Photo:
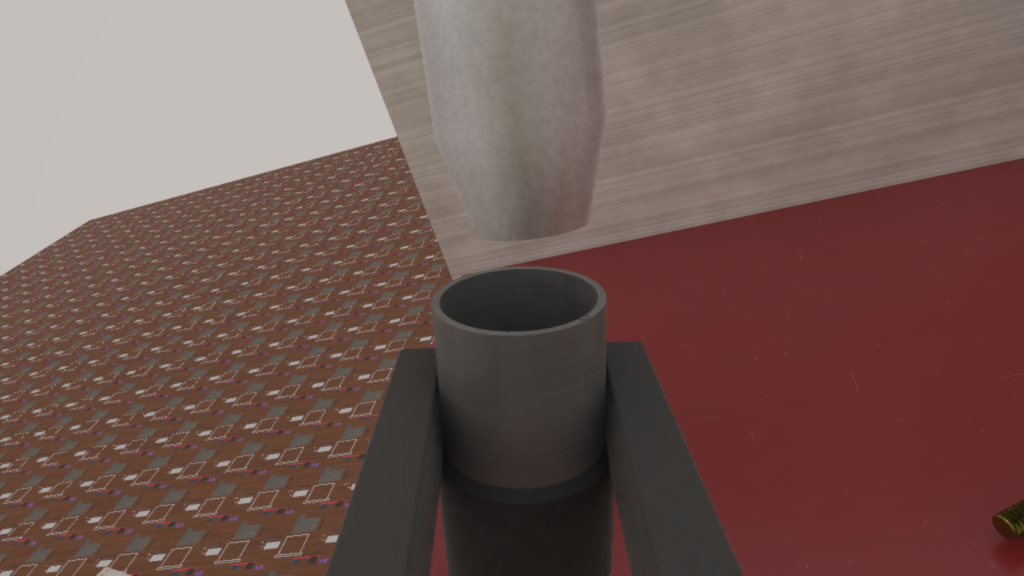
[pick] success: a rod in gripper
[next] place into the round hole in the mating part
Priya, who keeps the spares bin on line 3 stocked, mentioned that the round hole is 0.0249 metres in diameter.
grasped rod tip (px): (532, 226)
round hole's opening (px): (518, 297)
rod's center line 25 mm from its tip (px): (510, 48)
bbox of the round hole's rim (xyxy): [439, 268, 598, 331]
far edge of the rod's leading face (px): (531, 216)
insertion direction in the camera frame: [0.04, 0.92, 0.38]
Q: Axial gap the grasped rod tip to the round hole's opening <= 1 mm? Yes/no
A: no
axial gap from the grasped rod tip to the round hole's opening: 12.4 mm
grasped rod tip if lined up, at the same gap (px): (515, 221)
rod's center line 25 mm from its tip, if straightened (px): (526, 47)
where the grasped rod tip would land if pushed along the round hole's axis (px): (534, 304)
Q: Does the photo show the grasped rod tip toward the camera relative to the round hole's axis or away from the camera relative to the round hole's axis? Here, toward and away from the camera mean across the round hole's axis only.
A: toward
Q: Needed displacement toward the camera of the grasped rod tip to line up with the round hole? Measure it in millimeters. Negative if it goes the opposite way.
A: -3.2
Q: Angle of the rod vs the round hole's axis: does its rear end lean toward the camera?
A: no
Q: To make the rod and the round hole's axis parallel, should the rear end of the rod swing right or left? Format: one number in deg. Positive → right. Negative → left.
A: 5
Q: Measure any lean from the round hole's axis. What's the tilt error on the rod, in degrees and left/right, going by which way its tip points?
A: 5° right
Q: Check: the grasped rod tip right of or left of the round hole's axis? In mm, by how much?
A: right, 2.5 mm
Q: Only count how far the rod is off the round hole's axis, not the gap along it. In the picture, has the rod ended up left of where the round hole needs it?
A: No
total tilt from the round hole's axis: 8 degrees
